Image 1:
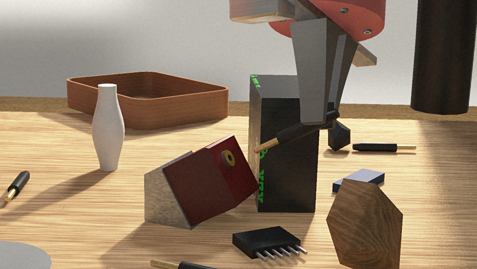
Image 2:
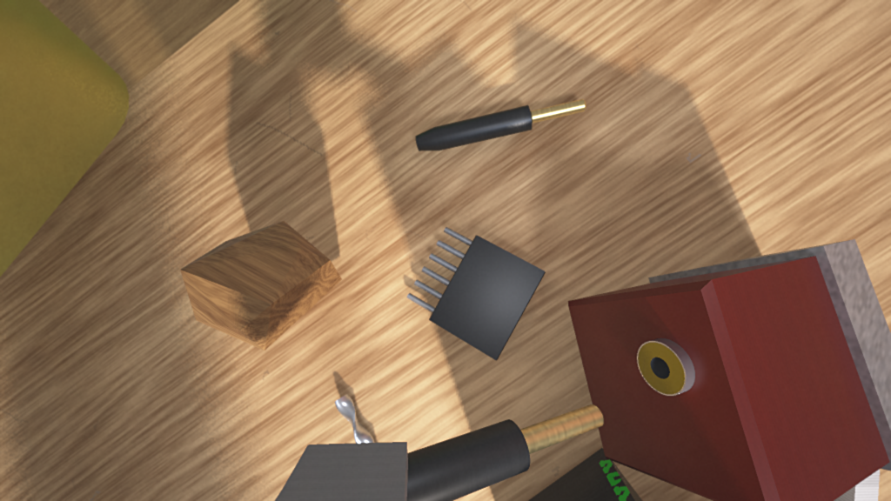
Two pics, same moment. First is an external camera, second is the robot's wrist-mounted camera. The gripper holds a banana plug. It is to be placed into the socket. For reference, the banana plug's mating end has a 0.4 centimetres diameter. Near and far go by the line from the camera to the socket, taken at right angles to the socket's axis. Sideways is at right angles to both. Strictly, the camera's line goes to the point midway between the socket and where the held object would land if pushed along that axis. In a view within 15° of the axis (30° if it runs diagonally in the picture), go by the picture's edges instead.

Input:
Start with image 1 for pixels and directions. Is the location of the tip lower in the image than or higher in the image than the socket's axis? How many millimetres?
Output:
Lower, 2.8 mm
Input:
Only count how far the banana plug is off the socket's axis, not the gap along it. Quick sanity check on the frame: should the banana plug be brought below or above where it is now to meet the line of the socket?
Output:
Above
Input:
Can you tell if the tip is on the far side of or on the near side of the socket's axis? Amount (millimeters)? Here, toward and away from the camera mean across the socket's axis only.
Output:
Far side, 5.5 mm
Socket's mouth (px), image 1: (229, 157)
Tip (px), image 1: (255, 151)
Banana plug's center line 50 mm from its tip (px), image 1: (326, 117)
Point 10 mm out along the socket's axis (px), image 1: (243, 151)
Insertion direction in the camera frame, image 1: [-0.81, 0.39, 0.43]
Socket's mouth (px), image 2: (660, 367)
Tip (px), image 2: (597, 414)
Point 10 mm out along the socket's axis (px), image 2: (622, 380)
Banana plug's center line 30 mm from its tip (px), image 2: (451, 468)
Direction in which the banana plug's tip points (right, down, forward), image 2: [0.92, -0.12, 0.37]
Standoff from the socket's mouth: 14.8 mm
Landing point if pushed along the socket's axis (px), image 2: (654, 393)
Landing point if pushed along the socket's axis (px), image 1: (235, 160)
